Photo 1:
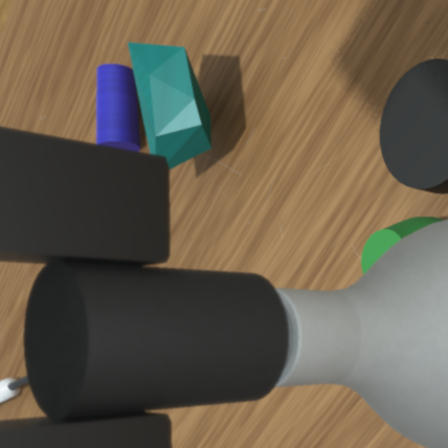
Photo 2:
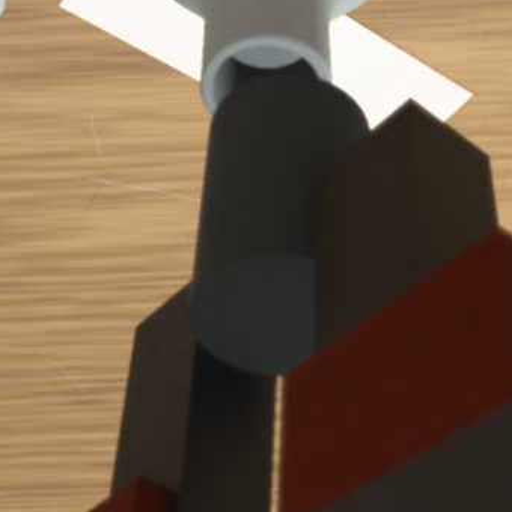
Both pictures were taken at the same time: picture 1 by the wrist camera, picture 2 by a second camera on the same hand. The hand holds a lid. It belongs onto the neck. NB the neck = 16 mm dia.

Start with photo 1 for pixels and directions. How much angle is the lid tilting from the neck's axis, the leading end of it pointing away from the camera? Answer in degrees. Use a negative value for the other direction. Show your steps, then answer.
If it were straight, the lid would be seen about 53° from end-on
It's seen about 55° from end-on
Its rear end leans 55 - 53 = 2° away from the camera, so its leading end points towards the camera
Final answer: -2
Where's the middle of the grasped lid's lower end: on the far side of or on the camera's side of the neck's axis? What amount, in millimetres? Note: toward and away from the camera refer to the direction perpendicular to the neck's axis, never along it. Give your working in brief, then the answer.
Photo 1: leading end at (250, 336), neck at (266, 337)
Photo 2: leading end at (290, 137), neck at (266, 90)
Let g be the gap along the axis, d the offset away from photo 1's camera, and s the offset downward in photo 1
s ≈ -0.1 mm
In photo 1 it looks 2.3 mm out along the axis: 0.79 g + 0.62 d = 2.3
In photo 2 it looks 5.4 mm out along the axis: 0.63 g - 0.49 d + 0.6 s = 5.4
Solving: g = 5.8 mm, d = -3.7 mm
Final answer: 3.7 mm to the camera's side
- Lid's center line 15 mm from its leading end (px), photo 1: (155, 338)
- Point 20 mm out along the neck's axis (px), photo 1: (149, 337)
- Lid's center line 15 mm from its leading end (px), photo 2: (286, 228)
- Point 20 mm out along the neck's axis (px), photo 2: (266, 210)
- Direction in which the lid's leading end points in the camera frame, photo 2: [0.00, -0.76, 0.65]
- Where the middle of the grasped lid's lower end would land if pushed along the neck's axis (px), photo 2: (289, 105)
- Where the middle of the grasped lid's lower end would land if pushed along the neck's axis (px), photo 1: (281, 336)
